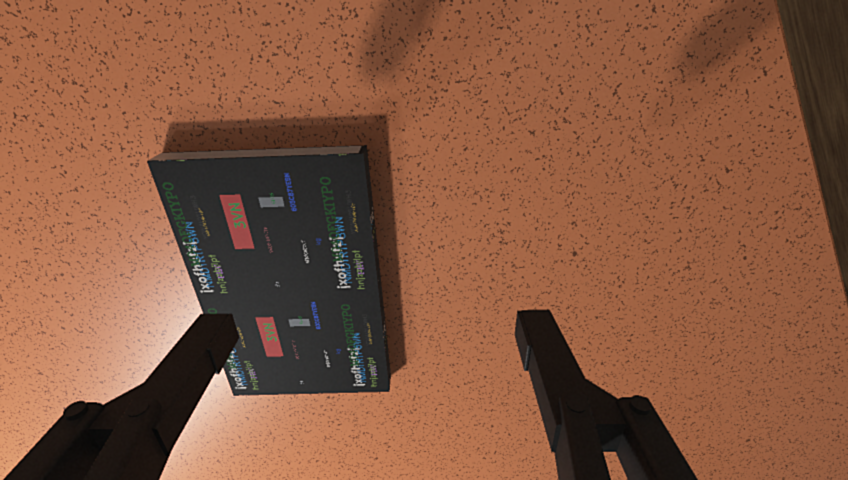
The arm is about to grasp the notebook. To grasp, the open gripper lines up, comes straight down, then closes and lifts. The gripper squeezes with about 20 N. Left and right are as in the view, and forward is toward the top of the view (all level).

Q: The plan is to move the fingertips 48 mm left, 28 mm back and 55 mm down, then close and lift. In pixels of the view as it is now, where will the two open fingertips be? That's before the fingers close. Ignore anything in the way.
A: (193, 294) and (385, 292)

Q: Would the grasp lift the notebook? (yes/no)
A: yes
